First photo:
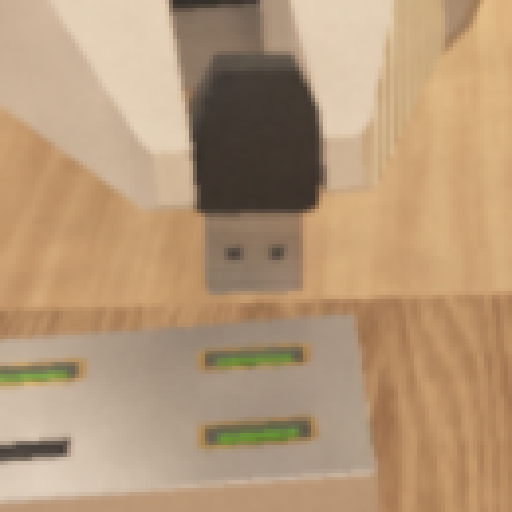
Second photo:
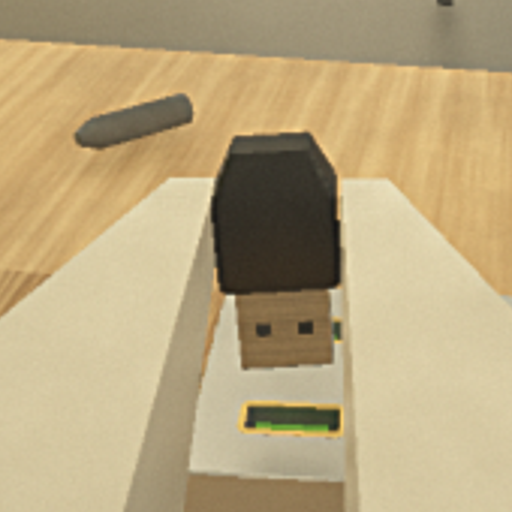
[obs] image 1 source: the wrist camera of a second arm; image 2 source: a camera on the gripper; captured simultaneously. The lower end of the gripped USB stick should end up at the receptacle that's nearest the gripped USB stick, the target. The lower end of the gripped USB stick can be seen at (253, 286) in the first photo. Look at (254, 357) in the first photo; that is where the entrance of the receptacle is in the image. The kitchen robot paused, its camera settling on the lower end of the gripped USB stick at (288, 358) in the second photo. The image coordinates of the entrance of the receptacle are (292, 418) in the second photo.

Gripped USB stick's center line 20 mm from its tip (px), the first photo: (255, 139)
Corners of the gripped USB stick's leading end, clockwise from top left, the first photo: (204, 280), (299, 277), (302, 292), (207, 295)
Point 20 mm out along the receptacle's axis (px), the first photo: (243, 212)
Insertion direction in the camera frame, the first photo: [0.03, 0.92, 0.39]
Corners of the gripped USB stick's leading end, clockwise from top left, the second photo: (243, 351), (334, 346), (334, 365), (241, 371)
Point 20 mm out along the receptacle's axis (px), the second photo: (293, 286)
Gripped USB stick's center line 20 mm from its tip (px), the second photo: (277, 218)
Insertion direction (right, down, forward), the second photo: [-0.02, 0.95, 0.30]
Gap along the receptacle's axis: 9.6 mm
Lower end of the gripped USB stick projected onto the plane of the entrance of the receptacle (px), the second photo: (288, 420)
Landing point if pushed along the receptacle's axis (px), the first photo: (258, 355)
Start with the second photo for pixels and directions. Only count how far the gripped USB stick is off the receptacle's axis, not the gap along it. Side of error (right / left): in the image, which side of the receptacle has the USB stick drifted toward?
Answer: Left
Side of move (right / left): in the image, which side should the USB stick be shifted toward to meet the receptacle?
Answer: Right
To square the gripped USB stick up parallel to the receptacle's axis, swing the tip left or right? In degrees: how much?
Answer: Left, 4°
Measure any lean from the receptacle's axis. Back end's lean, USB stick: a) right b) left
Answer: b
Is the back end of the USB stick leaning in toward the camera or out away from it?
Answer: away
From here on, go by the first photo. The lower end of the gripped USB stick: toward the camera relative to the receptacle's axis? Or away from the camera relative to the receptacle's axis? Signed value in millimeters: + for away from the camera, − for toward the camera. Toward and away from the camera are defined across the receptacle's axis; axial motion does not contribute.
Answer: 0.5
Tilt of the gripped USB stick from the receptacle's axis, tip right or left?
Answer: Left
